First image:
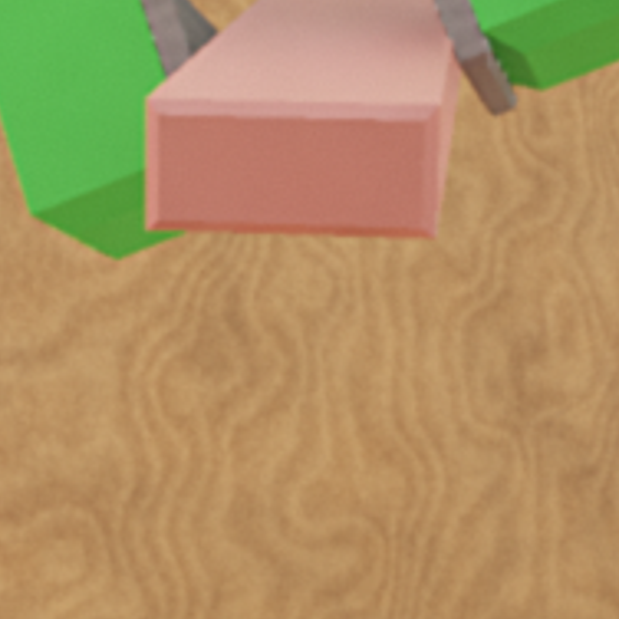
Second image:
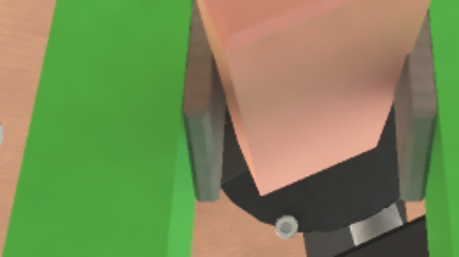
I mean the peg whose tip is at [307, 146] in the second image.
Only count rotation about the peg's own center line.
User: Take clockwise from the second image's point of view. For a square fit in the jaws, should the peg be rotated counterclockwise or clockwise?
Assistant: Clockwise
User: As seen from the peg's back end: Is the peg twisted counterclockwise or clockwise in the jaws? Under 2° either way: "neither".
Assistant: Counterclockwise
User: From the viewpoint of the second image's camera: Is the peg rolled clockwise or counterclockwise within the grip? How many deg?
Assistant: Counterclockwise, 24°
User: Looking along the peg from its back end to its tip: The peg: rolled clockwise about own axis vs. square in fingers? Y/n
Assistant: No
